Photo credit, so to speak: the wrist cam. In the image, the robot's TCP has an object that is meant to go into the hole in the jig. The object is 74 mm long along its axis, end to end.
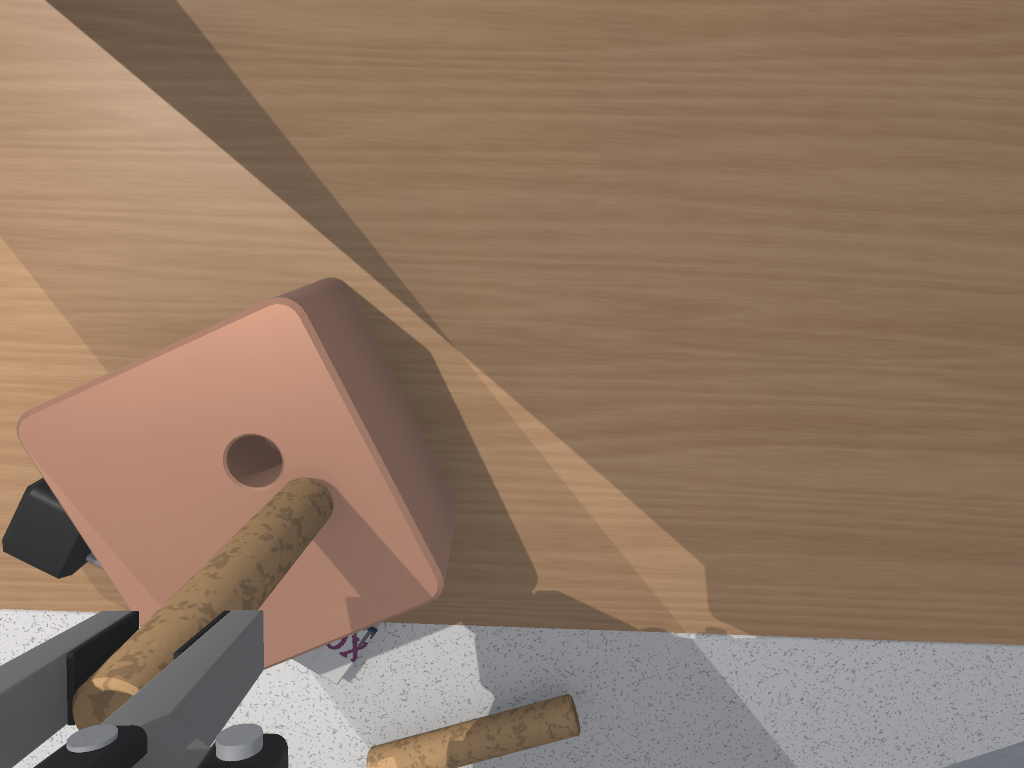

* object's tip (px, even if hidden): (308, 501)
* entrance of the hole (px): (253, 462)
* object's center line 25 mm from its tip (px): (263, 551)
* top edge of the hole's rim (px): (251, 436)
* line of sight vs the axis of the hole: 28.4°
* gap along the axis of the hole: 1.7 mm
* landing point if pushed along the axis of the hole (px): (310, 498)
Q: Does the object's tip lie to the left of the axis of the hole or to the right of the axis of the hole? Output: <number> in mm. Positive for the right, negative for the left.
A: 13.1
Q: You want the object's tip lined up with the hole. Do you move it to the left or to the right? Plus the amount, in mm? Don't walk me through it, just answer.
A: 13.1 mm left
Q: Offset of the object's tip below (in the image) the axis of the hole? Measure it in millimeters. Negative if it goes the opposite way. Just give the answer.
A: 9.5
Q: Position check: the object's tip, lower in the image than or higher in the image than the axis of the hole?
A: lower
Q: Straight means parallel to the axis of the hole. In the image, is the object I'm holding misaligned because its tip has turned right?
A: Yes
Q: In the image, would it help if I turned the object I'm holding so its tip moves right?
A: No
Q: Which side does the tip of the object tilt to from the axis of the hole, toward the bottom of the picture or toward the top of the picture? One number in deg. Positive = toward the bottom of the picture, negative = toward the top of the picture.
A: -1.2
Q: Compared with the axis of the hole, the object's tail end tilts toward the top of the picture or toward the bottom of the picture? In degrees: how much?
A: 1.2° down
